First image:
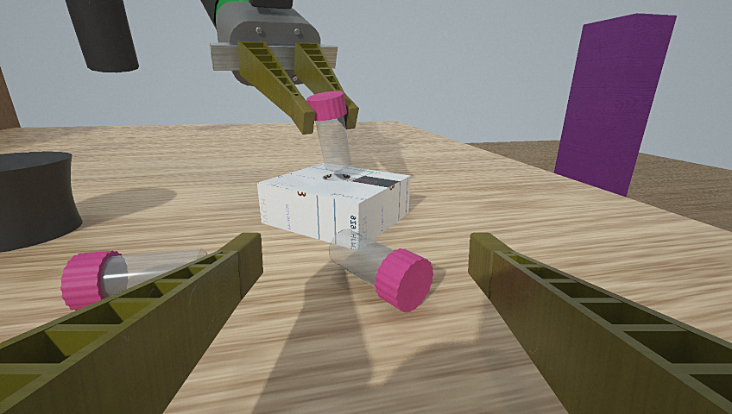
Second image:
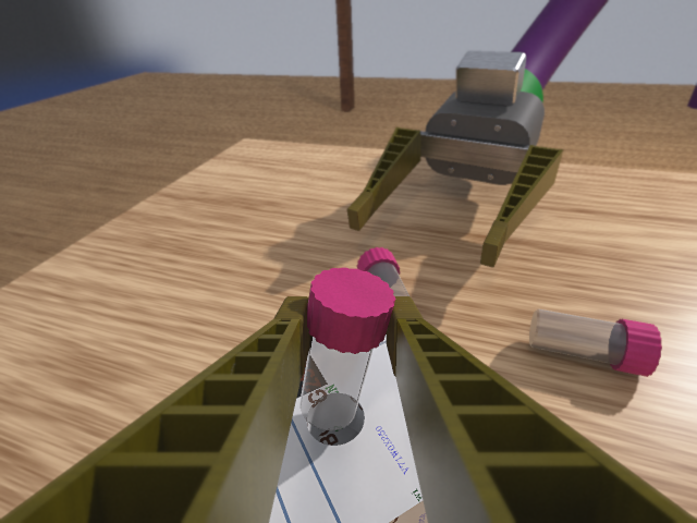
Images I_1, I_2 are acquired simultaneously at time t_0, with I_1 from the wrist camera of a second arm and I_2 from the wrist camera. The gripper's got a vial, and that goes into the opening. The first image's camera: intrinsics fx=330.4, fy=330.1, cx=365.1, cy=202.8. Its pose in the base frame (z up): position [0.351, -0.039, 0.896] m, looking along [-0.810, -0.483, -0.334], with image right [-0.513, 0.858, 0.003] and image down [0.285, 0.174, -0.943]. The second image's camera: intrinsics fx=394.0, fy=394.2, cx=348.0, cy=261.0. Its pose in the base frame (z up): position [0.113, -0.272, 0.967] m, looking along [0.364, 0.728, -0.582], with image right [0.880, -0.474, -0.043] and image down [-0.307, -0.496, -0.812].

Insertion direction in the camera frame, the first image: [0.00, 0.94, 0.33]
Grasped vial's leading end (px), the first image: (338,165)
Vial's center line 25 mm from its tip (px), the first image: (332,135)

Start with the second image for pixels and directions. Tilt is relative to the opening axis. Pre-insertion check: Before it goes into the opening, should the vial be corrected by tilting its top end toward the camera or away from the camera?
Its top end should be tilted 3.8° toward the camera.

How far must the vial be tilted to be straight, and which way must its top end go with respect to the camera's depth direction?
3.8 degrees, top end toward the camera

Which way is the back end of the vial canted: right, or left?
It's canted right.

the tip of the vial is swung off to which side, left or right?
left
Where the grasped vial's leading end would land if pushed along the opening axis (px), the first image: (338,176)
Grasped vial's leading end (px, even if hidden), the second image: (327,407)

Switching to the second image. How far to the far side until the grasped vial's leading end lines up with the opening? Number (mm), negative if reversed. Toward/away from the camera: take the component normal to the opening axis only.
1.0

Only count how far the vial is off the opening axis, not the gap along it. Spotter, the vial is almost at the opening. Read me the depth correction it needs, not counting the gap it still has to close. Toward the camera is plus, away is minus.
-1.0 mm
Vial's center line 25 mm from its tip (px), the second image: (338,358)
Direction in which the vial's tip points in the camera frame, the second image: [-0.17, 0.85, 0.49]
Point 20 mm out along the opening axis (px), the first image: (336,151)
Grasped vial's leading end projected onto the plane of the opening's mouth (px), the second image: (329,420)
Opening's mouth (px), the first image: (336,177)
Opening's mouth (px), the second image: (335,417)
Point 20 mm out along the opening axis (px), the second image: (332,385)

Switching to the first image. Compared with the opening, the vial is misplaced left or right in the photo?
Right

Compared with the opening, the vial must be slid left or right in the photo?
Left
